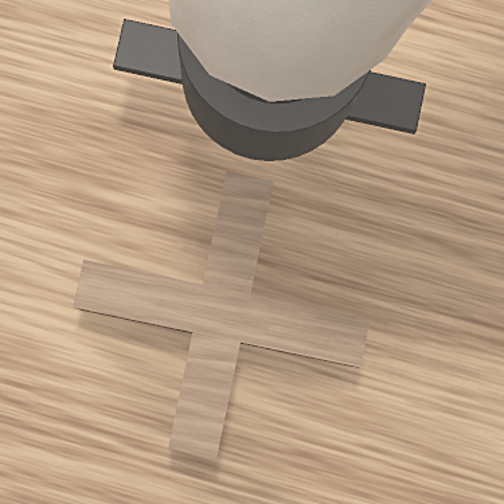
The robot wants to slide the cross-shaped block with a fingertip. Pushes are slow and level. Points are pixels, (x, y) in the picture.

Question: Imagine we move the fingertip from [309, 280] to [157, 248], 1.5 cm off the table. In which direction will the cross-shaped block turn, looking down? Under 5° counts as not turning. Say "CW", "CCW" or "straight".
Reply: CCW
